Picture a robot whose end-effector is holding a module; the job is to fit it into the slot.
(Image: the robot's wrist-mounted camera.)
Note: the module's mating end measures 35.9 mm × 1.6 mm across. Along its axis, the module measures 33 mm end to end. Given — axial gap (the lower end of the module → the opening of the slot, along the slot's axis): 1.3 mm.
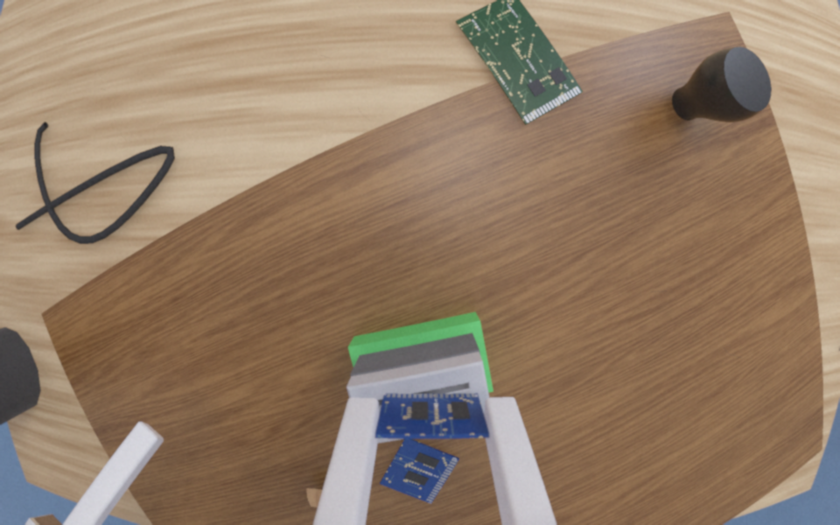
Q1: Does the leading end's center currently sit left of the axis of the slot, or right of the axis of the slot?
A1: Right
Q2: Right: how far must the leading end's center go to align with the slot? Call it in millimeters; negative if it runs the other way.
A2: -3.3
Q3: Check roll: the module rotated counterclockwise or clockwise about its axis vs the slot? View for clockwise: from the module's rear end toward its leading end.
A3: Clockwise
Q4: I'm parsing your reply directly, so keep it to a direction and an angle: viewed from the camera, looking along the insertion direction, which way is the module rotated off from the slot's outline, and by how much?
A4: clockwise 12.0°
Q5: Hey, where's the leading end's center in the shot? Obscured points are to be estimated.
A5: (430, 395)
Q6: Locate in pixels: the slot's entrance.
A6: (422, 395)
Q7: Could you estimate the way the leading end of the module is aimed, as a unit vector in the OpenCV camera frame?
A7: [0.00, -0.09, 1.00]
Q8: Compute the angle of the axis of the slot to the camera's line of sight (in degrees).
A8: 23.6°
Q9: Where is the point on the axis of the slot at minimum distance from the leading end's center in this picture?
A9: (422, 396)
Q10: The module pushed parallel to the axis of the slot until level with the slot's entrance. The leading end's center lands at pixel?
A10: (430, 394)
